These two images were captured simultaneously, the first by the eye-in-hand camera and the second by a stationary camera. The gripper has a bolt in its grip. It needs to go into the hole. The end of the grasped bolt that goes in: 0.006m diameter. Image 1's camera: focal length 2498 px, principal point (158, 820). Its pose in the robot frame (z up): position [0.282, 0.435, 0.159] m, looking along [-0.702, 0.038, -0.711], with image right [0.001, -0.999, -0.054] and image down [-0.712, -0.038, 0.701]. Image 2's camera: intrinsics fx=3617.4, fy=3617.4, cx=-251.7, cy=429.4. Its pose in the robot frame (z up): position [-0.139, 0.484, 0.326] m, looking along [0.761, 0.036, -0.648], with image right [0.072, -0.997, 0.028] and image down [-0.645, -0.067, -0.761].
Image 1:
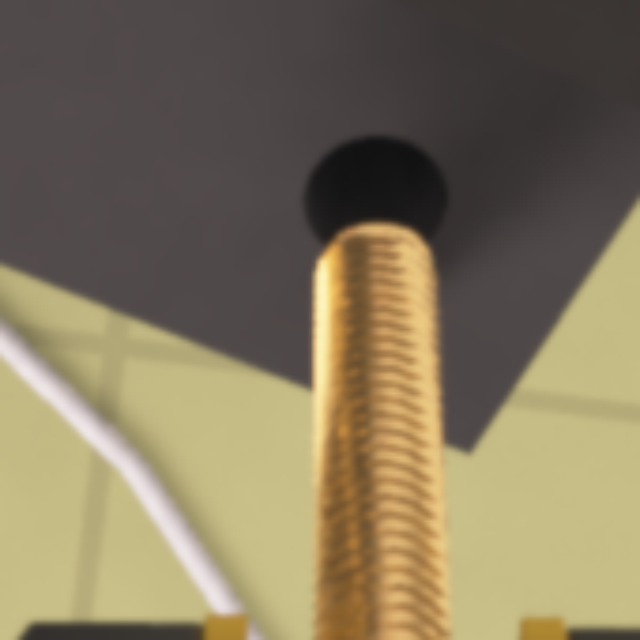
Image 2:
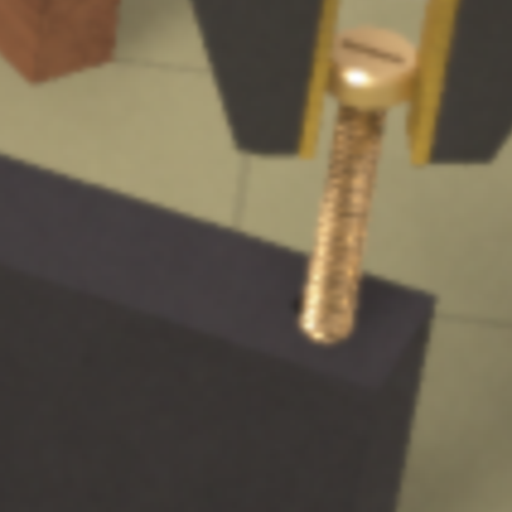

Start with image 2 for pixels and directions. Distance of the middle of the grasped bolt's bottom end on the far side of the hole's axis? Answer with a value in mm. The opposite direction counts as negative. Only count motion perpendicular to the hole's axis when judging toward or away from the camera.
-3.8
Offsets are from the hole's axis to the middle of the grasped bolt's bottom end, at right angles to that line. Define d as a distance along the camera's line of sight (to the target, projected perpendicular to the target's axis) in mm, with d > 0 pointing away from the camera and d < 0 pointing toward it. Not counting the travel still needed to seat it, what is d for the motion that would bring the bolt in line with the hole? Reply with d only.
3.8
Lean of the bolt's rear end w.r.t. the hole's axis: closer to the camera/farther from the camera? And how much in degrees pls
0°
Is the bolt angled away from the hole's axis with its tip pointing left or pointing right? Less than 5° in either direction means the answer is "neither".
neither
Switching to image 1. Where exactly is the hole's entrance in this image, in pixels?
(375, 200)
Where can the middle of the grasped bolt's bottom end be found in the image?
(376, 270)
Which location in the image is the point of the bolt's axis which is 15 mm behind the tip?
(379, 447)
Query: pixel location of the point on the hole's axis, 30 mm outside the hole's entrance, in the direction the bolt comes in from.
(381, 584)
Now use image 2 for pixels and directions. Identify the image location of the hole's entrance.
(321, 308)
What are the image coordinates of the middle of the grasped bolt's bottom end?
(325, 327)
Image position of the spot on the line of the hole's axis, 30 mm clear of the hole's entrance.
(354, 110)
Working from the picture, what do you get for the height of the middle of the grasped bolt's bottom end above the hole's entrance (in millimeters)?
0.1
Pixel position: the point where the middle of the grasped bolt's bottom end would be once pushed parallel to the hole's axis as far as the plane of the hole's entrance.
(325, 328)
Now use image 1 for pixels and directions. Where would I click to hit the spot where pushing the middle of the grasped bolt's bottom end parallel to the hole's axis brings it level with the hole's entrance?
(376, 269)
